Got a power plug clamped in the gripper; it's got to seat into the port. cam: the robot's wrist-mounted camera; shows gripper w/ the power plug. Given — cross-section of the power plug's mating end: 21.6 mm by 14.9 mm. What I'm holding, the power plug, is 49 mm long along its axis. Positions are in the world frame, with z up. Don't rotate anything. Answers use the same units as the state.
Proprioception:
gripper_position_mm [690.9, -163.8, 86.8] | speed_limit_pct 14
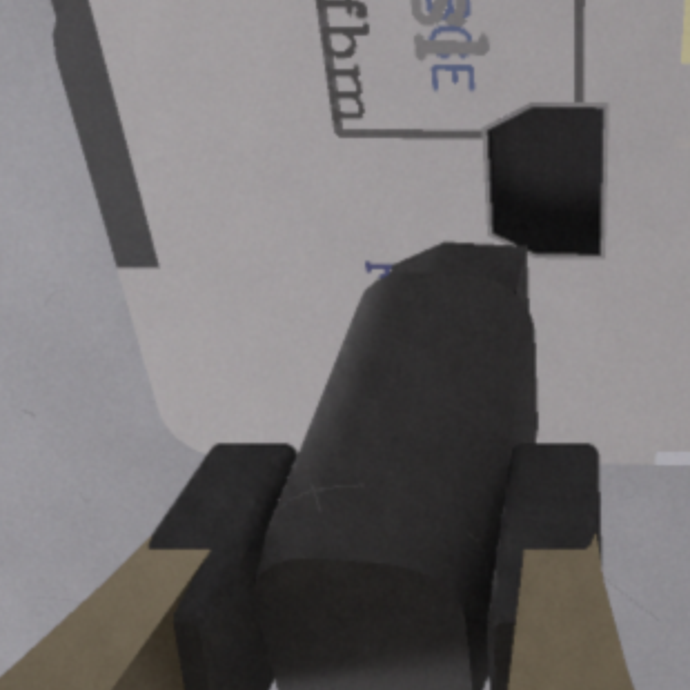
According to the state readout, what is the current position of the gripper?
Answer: [690.9, -163.8, 86.8]
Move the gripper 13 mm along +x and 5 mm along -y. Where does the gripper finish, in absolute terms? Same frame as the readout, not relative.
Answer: [703.9, -168.8, 86.8]
